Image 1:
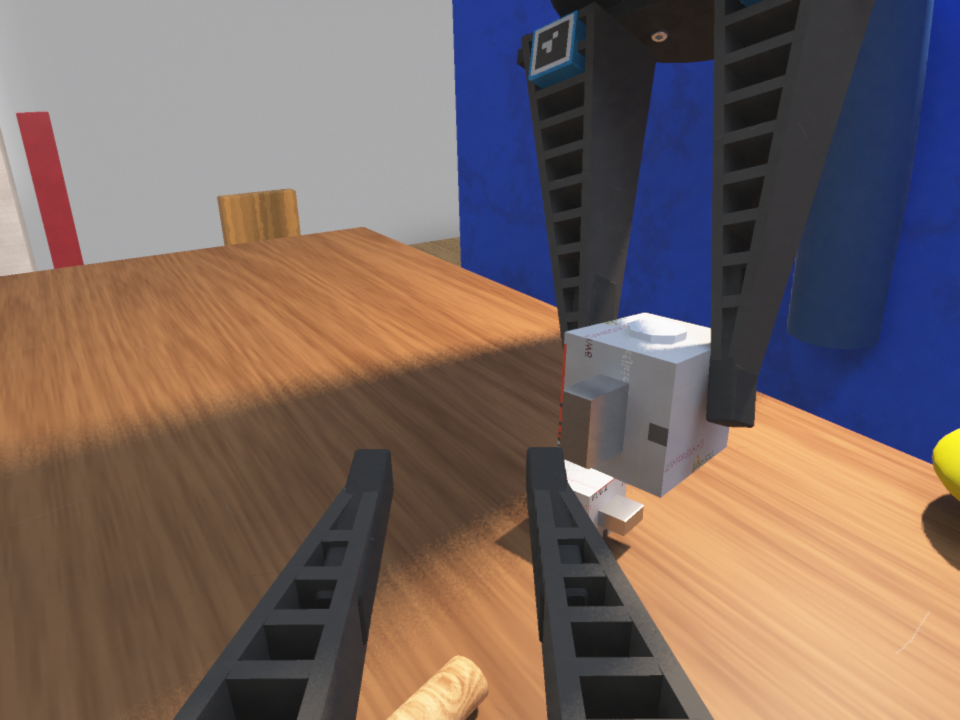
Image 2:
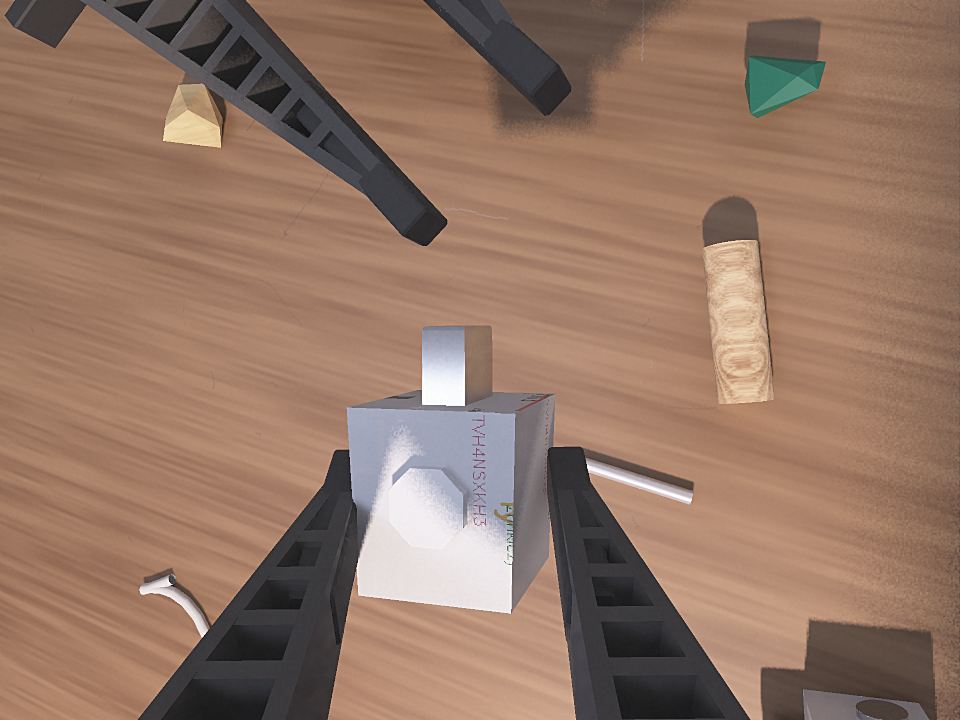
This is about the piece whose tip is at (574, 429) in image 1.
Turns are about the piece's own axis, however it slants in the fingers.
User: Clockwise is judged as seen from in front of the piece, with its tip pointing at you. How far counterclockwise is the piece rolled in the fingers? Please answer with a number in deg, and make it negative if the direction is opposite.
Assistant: -17

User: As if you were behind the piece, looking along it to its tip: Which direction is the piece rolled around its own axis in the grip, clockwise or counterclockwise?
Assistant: Counterclockwise

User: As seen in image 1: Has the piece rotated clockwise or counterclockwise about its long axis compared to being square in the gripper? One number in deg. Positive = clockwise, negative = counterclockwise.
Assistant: 17
